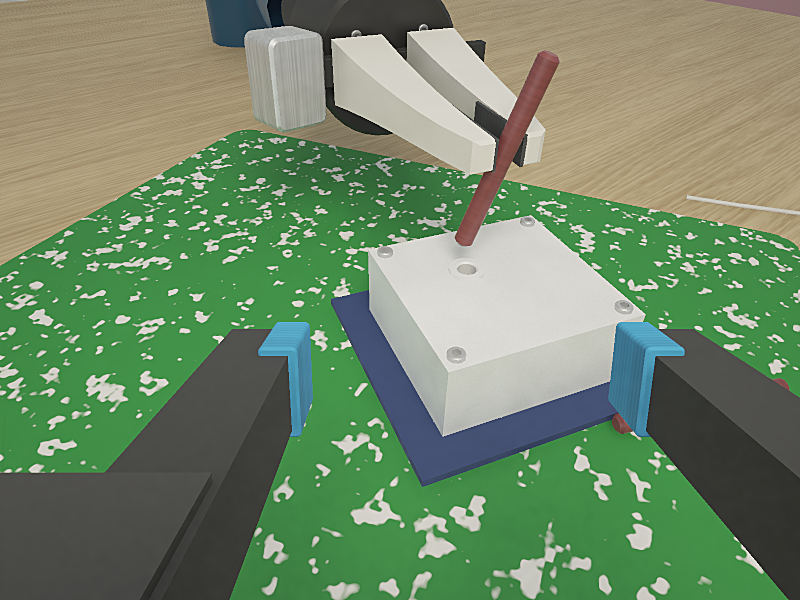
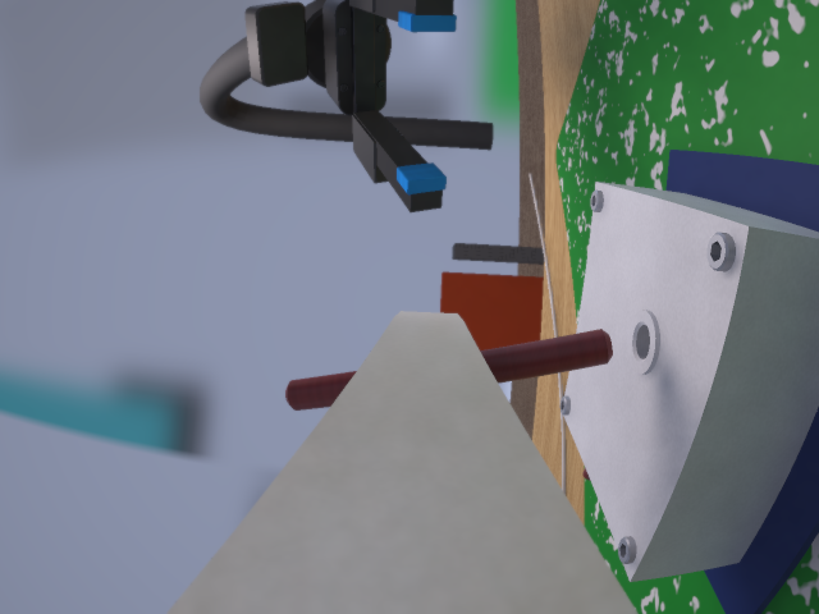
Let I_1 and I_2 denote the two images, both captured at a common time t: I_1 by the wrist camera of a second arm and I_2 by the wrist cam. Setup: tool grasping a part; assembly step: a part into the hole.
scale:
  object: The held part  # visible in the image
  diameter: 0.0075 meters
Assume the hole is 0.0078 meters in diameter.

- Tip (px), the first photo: [462, 242]
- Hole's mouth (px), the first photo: [467, 268]
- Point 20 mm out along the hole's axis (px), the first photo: [471, 224]
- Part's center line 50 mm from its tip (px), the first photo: [517, 124]
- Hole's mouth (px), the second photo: [640, 342]
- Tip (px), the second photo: [609, 345]
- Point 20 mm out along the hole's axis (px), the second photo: [558, 339]
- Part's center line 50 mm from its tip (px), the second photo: [383, 383]
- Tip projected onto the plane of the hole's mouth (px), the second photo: [648, 346]
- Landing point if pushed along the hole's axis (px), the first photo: [460, 262]
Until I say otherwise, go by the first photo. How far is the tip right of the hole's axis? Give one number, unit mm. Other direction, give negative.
-2.8
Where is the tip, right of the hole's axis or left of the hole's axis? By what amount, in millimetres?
Left, 2.8 mm
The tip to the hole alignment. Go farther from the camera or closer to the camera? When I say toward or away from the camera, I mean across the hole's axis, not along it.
Closer
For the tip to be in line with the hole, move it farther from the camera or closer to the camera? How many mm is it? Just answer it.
Closer, 3.2 mm
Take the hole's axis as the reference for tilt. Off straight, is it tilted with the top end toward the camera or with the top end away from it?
Top away
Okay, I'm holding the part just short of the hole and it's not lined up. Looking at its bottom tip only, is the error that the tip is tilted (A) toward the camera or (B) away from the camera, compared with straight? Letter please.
A
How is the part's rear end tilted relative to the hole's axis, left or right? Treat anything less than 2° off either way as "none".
Right
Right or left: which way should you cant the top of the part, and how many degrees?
Left, 17 degrees
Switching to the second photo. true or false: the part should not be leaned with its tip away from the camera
false
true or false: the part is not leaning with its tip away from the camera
true
